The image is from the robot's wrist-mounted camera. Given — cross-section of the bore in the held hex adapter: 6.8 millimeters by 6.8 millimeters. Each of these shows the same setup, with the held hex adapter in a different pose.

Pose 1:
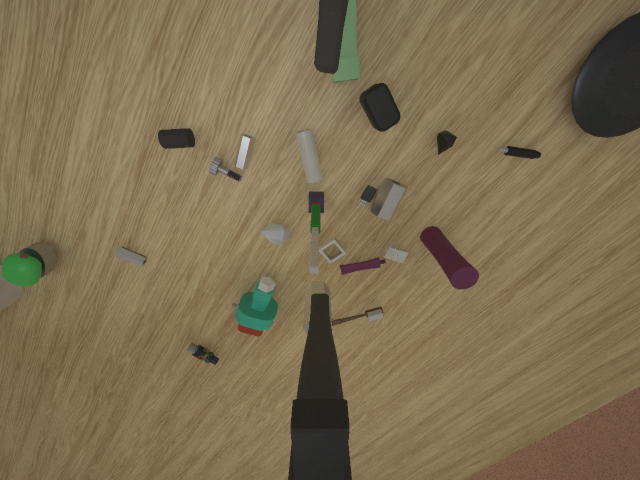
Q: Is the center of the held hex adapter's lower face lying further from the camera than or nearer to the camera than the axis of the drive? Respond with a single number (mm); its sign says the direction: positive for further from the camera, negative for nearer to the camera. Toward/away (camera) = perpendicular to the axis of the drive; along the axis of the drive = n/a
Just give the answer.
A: 0.3
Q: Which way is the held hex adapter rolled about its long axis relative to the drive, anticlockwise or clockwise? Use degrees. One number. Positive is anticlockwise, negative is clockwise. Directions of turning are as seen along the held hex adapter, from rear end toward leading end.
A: 0
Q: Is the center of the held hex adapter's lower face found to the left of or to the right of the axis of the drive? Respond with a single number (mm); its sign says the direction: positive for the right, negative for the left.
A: 3.0
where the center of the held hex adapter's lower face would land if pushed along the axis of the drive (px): [318, 270]

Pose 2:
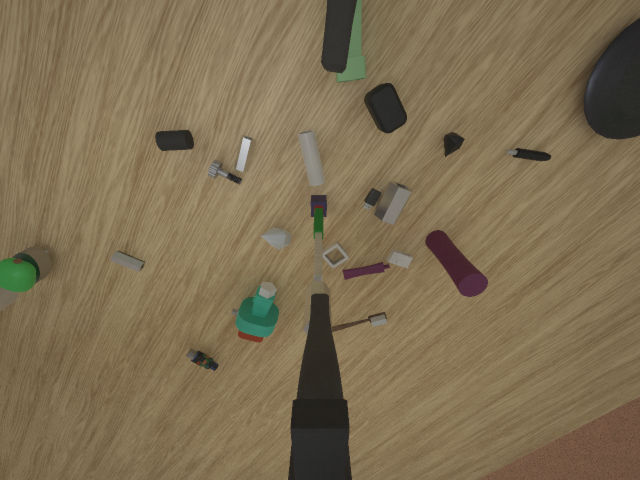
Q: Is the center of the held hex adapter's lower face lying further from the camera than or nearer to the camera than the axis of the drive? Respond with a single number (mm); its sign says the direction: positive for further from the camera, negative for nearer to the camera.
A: 0.0
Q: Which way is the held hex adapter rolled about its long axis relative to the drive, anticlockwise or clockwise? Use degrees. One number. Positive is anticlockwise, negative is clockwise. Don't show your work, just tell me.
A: 0
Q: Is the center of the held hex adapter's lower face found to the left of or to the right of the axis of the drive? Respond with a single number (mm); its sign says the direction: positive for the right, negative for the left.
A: 0.0
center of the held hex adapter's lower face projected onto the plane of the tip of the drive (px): [318, 279]

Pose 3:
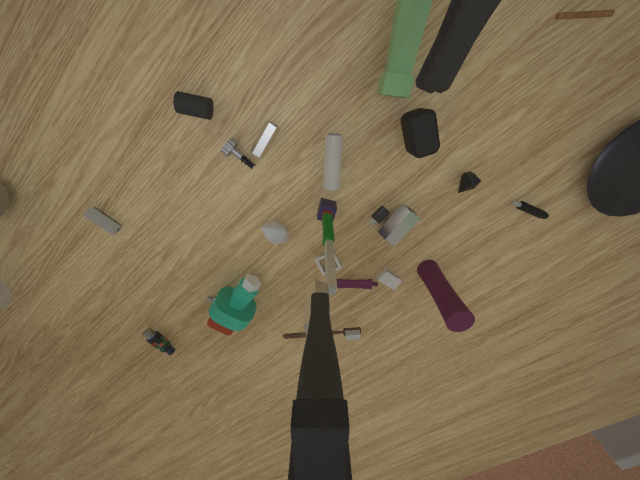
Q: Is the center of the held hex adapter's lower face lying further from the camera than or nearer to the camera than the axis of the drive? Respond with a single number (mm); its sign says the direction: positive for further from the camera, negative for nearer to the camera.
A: -1.9
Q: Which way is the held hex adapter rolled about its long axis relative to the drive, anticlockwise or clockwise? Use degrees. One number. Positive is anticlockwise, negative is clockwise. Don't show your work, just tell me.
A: -5
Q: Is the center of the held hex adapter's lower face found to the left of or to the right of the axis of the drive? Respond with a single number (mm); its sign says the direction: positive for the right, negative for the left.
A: -8.8
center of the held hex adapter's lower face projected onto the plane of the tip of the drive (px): [317, 289]

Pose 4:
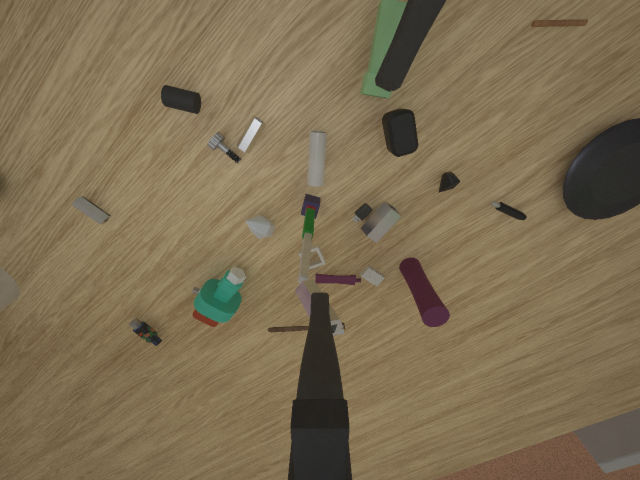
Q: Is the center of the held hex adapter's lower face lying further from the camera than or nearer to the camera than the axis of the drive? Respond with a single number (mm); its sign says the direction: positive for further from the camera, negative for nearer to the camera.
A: -2.9
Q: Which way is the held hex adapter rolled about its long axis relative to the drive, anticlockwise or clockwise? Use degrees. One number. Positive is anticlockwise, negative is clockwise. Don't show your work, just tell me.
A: 3
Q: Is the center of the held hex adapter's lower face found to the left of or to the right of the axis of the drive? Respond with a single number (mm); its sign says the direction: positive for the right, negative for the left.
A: 2.1
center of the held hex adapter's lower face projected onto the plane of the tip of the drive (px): [306, 277]

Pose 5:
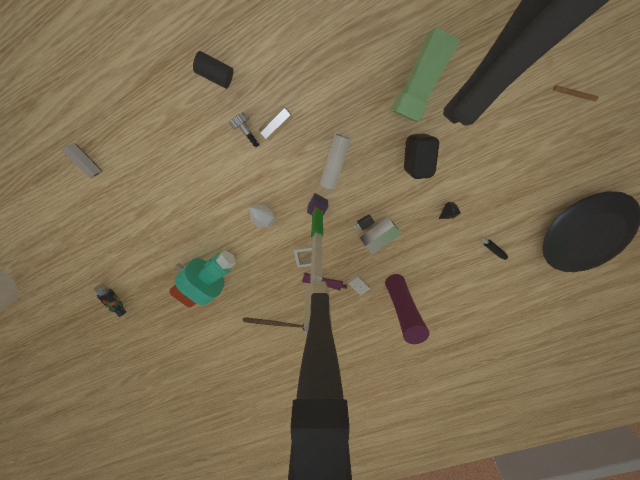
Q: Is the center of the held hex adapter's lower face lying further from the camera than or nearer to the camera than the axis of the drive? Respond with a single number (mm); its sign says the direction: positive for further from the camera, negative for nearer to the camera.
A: -1.2
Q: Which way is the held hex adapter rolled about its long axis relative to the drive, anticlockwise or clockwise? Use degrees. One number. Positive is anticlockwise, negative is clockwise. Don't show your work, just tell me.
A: 19
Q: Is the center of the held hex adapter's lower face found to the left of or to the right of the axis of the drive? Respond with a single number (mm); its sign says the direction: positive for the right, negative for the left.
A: 0.7
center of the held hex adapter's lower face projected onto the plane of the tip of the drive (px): [317, 279]

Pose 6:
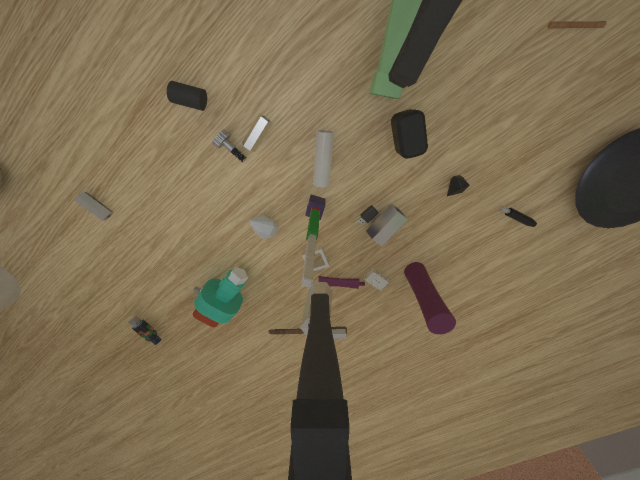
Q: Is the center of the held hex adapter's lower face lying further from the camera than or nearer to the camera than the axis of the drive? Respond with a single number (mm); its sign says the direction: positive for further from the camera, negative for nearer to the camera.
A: 2.3
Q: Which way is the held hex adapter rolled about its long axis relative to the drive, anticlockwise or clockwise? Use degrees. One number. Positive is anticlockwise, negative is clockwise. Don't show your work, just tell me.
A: 17
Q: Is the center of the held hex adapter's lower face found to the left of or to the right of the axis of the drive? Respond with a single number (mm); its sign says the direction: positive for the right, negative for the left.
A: 9.4
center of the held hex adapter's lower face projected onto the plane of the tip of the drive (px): [320, 287]

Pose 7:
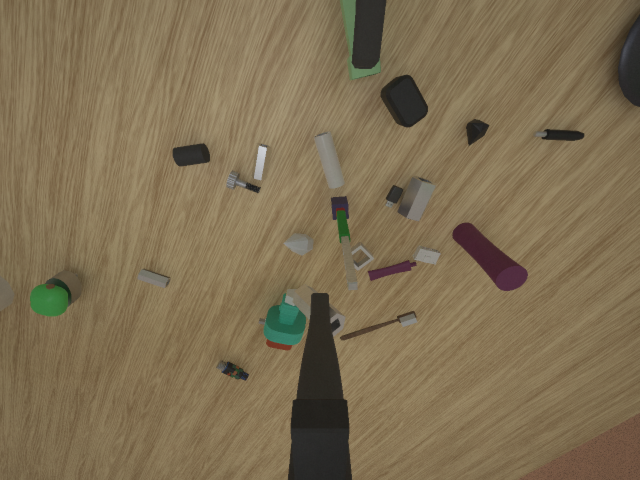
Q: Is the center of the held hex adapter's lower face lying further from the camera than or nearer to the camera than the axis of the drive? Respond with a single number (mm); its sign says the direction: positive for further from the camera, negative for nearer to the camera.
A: 0.3
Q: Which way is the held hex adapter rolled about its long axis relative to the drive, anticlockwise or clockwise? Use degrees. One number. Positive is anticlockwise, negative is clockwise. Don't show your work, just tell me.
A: 13
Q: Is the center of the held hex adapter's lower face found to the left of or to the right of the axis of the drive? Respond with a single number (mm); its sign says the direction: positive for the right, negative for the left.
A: -32.6
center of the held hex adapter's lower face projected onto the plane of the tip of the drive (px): [302, 288]

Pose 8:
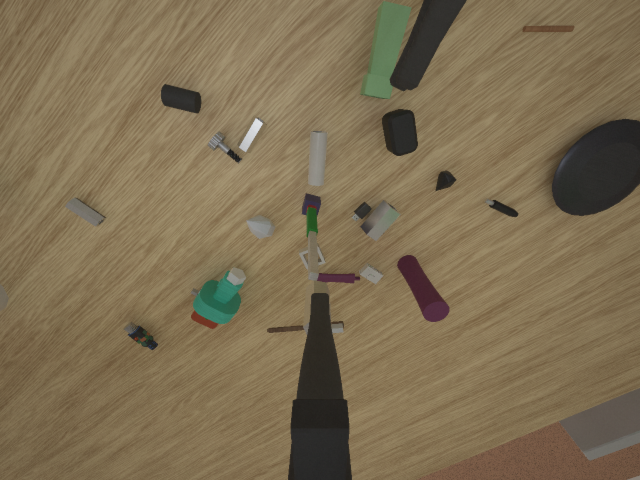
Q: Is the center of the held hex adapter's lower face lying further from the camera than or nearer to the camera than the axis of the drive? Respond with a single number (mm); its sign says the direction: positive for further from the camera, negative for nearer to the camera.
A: 0.9
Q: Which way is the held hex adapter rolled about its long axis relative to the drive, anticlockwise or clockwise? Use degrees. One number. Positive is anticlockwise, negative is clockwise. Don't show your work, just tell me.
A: 4
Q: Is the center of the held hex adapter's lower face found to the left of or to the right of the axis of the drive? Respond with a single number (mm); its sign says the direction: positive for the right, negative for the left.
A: 2.6
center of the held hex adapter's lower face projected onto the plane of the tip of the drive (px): [317, 278]
